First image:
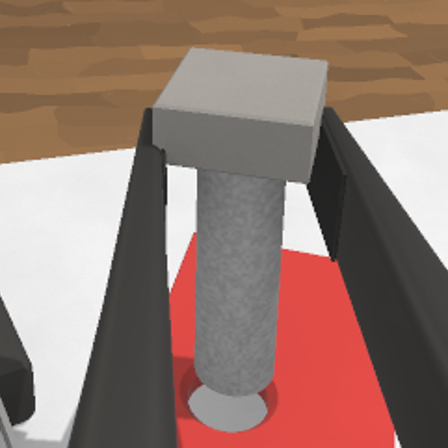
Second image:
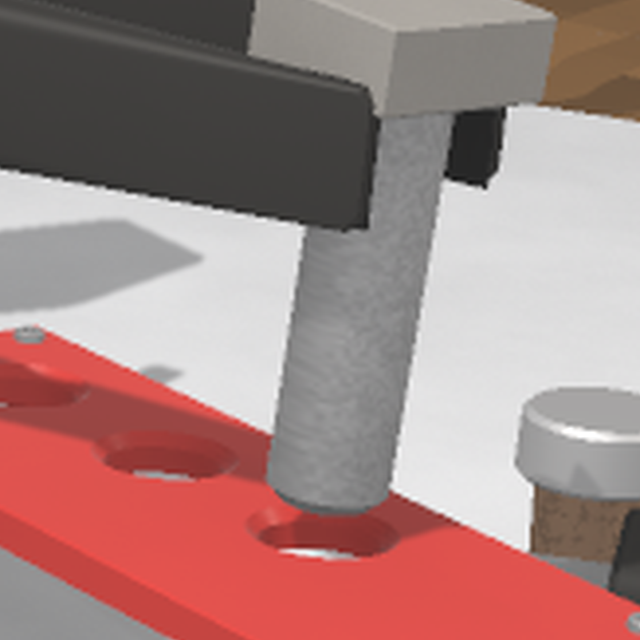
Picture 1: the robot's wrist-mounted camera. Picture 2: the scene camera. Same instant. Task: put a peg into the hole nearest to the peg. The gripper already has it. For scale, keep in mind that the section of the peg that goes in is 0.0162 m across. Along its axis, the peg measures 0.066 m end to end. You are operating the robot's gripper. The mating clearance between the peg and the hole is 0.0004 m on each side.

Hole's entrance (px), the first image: (228, 392)
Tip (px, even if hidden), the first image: (233, 373)
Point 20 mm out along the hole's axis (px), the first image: (233, 318)
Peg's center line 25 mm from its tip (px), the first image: (237, 274)
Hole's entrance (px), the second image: (322, 531)
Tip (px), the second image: (325, 499)
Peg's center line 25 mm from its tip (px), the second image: (355, 315)
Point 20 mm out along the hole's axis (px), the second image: (340, 385)
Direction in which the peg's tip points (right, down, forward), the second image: [-0.07, 0.89, 0.46]
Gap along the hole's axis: 4.7 mm
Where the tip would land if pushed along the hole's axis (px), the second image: (321, 533)
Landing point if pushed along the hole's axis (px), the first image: (232, 390)
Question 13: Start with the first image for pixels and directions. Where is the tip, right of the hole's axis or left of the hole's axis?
Right
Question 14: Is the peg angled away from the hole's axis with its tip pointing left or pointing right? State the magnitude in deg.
1° right
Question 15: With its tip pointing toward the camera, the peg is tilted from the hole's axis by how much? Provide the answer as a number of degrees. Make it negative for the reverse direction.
+2
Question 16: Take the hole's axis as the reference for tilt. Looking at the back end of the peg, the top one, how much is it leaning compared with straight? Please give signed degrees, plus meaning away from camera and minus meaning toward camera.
+2°
